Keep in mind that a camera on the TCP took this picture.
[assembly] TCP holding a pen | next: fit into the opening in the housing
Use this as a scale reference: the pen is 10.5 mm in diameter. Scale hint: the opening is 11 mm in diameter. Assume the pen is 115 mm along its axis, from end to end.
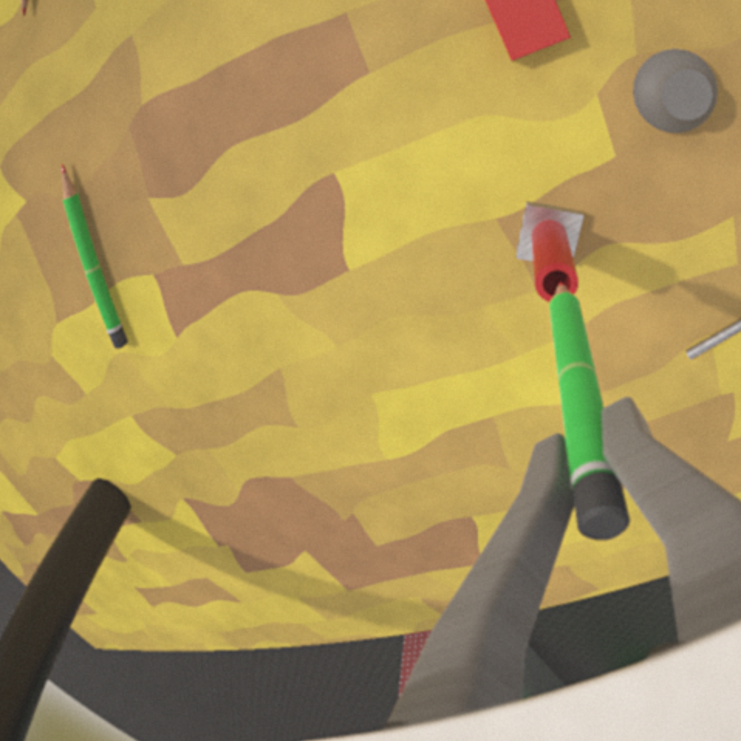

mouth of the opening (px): [556, 283]
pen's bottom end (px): [560, 283]
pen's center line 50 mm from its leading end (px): [573, 354]
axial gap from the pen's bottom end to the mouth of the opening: 5 mm
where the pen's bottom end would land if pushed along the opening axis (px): [559, 278]
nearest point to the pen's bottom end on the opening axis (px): [557, 289]
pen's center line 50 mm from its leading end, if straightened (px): [573, 354]

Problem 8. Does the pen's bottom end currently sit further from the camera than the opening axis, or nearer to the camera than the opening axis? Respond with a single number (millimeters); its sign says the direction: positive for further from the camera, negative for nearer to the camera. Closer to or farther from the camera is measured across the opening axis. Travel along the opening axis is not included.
-2

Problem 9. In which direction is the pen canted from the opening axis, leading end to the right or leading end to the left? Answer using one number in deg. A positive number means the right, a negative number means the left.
0.0
